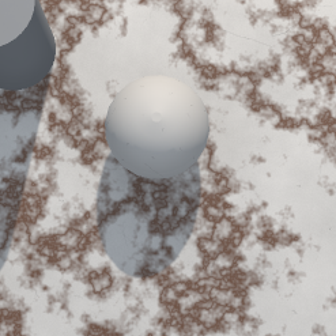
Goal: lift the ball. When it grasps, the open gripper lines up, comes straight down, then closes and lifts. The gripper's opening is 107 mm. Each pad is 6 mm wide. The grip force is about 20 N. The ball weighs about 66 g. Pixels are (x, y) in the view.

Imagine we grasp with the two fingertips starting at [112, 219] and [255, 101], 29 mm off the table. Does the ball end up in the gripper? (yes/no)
no
